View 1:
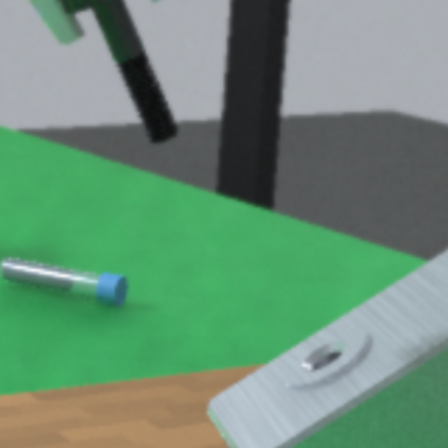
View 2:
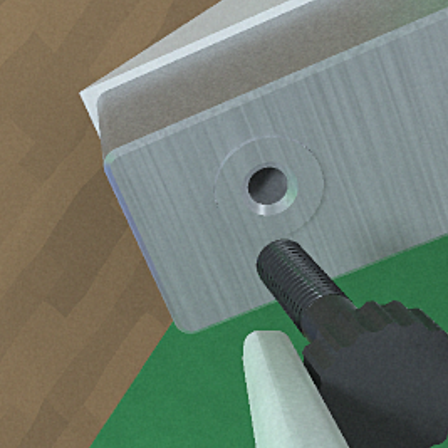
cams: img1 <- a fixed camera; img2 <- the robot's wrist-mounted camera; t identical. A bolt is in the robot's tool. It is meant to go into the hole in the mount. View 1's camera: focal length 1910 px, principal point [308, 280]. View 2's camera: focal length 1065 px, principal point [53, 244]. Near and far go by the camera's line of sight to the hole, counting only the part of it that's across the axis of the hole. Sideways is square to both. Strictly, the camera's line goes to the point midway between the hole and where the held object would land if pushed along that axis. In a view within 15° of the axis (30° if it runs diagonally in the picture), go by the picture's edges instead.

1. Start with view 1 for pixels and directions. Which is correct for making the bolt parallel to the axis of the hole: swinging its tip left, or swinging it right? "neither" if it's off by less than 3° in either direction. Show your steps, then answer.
Tip at [165, 137]
30 mm back along its center line: [114, 20]
If it were straight, that would be at [100, 27]
The difference has a component of 16.5 px right
At about 4.38 px/mm, that's 16.5 / 4.38 = 3.8 mm
Its back end leans asin(3.8 / 30) = 7° that way, so its tip points left
=> Right
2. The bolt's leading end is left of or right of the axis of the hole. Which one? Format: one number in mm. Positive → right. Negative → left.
-6.0
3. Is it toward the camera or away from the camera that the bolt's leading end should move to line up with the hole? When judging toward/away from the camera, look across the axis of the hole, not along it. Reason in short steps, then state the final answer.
View 1: tip at [165, 137], hole at [323, 356]
View 2: tip at [280, 262], hole at [269, 189]
Let g be the gap along the axis, d the offset away from view 1's camera, and s the offset to the right in view 1
s ≈ -6.0 mm
In view 1 it looks 62.7 mm out along the axis: 0.92 g + 0.39 d = 62.7
In view 2 it looks 10.7 mm out along the axis: 0.4 g - 0.91 d + 0.15 s = 10.7
Solving: g = 62.0 mm, d = 14.5 mm
=> Toward
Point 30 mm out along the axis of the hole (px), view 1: [263, 253]
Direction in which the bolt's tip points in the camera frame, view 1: [0.36, 0.87, 0.34]
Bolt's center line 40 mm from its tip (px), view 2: [385, 388]
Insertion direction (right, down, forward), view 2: [0.00, -0.40, 0.92]
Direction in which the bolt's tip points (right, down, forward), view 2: [-0.11, -0.35, 0.93]
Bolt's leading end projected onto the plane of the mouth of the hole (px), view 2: [222, 137]
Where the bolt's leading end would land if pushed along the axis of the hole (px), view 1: [290, 349]
